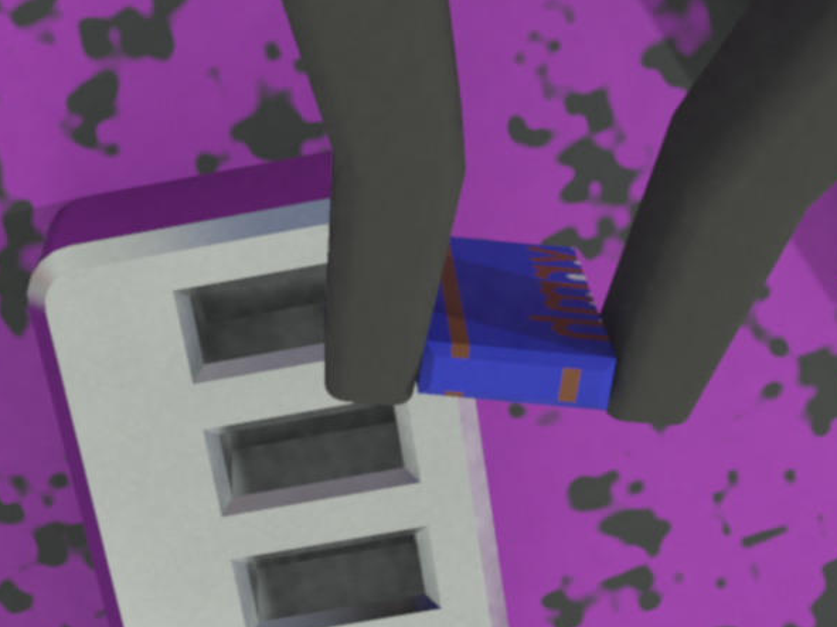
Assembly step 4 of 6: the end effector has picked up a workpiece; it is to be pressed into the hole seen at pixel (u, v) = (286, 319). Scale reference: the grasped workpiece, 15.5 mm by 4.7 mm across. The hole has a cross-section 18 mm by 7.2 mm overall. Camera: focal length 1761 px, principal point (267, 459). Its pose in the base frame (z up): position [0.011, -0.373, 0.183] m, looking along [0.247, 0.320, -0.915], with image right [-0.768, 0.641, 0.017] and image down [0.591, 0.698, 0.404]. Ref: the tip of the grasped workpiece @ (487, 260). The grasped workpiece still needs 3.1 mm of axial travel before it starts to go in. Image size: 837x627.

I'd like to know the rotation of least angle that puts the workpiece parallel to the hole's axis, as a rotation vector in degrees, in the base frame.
[0, -4, 0]
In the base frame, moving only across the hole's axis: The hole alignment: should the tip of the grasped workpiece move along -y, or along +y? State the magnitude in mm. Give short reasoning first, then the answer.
Move right ≈ -20.1 mm, along [-0.91, 0.42, 0.00]
Move farther from the camera ≈ 1.8 mm, along [0.42, 0.91, 0.00]
y: -20.1 × 0.42 + 1.8 × 0.91 = -6.8 mm
Answer: 6.8 mm -y
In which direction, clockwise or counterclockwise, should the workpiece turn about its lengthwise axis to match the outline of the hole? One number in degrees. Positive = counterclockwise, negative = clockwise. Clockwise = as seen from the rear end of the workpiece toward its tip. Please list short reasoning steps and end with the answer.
Across its tip, its midline runs from (415, 253) to (559, 267)
Matched to the hole, that would run from (415, 272) to (559, 248)
So it's rolled about 15° clockwise
Answer: +15
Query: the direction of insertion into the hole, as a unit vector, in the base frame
[0.00, 0.00, -1.00]
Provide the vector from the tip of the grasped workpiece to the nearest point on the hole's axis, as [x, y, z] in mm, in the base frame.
[19.0, -6.9, 0.0]
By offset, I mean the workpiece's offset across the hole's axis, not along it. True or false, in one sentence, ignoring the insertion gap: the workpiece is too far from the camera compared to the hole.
False, it is not too far from the camera.
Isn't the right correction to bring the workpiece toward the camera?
No
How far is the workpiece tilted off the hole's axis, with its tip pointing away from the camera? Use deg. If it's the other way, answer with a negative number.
-2
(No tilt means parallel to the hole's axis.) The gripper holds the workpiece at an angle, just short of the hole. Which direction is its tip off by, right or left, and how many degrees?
Right, 3 degrees
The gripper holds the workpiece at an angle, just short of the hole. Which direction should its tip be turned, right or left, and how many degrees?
Left, 3 degrees
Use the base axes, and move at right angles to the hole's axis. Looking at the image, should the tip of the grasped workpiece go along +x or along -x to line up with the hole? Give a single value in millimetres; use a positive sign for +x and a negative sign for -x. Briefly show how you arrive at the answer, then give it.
Move right ≈ -20.1 mm, along [-0.91, 0.42, 0.00]
Move farther from the camera ≈ 1.8 mm, along [0.42, 0.91, 0.00]
x: -20.1 × -0.91 + 1.8 × 0.42 = 19.0 mm
Answer: +19.0
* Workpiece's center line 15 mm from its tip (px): (502, 319)
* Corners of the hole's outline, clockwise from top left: (189, 301), (371, 268), (383, 337), (203, 369)
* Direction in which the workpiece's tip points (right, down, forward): [0.03, -0.44, 0.90]
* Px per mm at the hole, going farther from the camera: 9.7
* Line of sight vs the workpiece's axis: 21°
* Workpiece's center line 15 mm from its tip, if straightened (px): (510, 311)
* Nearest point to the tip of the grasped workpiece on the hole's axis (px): (287, 329)
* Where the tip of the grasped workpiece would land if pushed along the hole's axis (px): (483, 250)
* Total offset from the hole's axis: 20.2 mm
